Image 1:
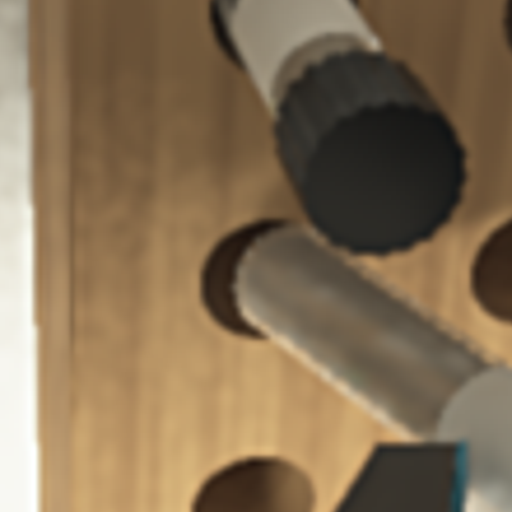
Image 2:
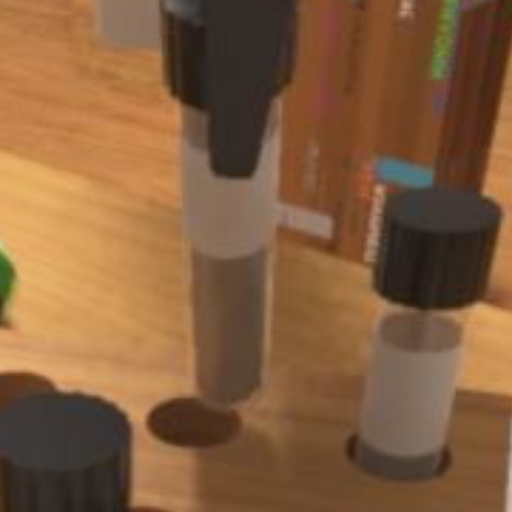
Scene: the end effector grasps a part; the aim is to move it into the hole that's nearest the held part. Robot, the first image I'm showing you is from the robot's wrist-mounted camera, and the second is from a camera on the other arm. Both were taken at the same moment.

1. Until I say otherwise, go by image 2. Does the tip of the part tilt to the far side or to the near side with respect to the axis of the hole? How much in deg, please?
Far side, 21°
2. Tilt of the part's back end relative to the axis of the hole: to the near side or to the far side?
Near side
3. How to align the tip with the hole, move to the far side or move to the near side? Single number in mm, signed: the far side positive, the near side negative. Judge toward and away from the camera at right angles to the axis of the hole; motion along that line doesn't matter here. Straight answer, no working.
0
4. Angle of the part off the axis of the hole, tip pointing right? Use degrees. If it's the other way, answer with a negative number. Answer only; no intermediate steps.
+3
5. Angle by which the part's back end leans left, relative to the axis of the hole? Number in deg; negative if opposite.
+3
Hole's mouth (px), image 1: (267, 280)
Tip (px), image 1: (278, 273)
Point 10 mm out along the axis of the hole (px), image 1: (286, 322)
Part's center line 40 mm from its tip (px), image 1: (502, 436)
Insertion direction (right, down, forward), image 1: [-0.34, -0.57, 0.75]
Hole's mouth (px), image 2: (193, 421)
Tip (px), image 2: (228, 384)
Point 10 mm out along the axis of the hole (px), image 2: (195, 371)
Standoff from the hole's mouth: 8 mm
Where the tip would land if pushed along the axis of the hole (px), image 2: (225, 423)
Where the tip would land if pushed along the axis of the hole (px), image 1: (264, 240)
